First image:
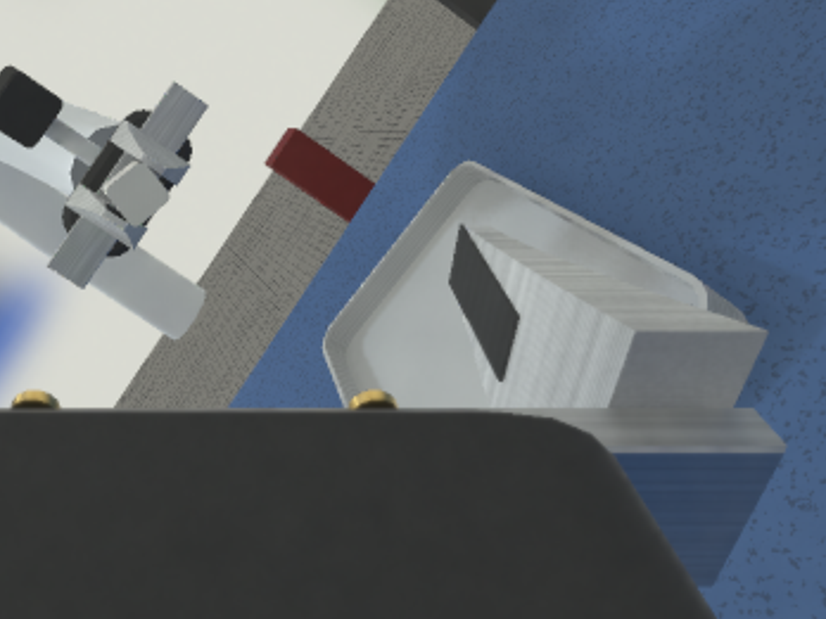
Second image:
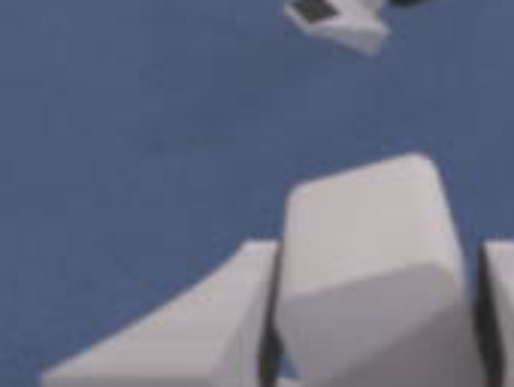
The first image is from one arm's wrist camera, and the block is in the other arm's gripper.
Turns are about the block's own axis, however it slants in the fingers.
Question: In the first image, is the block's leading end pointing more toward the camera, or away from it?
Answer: Toward

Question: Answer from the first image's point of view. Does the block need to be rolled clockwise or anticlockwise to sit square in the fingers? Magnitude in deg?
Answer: Anticlockwise, 16.6°

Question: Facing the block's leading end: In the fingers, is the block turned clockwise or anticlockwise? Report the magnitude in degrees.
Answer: Clockwise, 16.6°

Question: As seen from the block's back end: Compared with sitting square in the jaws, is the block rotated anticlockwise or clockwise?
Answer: Anticlockwise

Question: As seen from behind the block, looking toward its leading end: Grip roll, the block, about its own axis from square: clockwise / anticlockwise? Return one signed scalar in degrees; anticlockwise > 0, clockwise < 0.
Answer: 16.6
